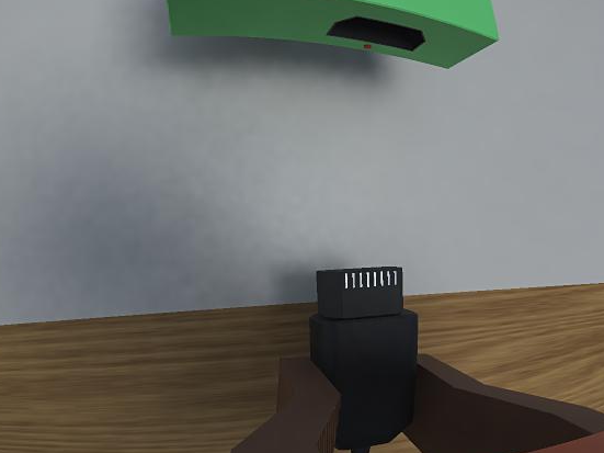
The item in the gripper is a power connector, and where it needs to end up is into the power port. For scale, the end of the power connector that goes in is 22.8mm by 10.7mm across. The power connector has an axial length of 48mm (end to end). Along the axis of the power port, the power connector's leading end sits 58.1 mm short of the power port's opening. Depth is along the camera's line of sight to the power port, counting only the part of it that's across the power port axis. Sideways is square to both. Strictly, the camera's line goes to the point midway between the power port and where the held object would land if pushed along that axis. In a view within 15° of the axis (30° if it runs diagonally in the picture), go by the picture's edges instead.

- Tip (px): [362, 269]
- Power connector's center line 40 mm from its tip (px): [362, 414]
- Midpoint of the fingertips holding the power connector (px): [354, 392]
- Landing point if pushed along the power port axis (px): [358, 55]
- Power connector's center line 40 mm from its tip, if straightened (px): [349, 412]
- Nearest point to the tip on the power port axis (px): [387, 275]

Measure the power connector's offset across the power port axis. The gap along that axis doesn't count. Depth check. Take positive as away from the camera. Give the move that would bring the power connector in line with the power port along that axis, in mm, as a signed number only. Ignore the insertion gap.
-14

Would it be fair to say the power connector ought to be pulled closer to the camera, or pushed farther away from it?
pulled

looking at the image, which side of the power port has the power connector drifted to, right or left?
left

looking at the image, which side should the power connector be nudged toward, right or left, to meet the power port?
right

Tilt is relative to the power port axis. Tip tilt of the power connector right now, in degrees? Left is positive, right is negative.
+6°

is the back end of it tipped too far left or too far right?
right
